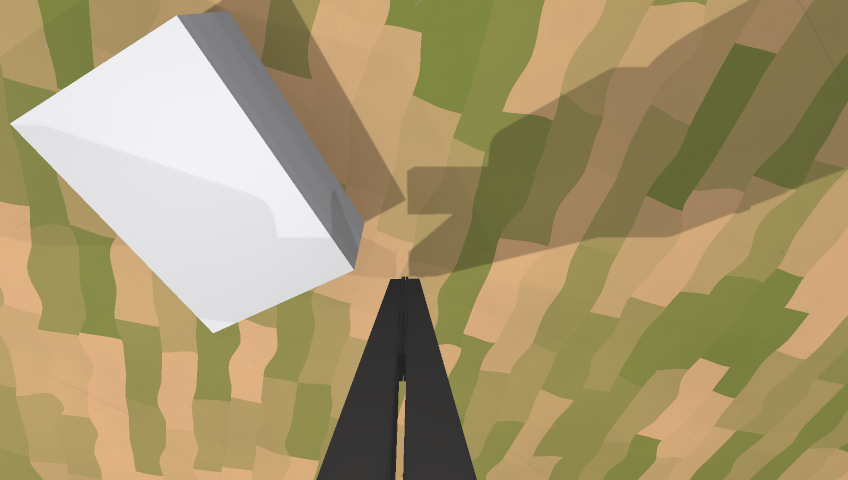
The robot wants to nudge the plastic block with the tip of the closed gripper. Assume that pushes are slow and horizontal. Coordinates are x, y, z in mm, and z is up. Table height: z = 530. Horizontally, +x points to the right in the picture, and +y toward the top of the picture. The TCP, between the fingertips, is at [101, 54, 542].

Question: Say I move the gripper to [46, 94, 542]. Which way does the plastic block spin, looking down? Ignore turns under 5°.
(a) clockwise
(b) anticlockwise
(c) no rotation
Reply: c

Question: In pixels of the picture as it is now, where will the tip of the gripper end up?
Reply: [232, 188]

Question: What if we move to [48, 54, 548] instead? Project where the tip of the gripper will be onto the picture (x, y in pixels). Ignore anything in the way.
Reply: [256, 301]

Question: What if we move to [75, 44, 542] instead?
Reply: [338, 311]
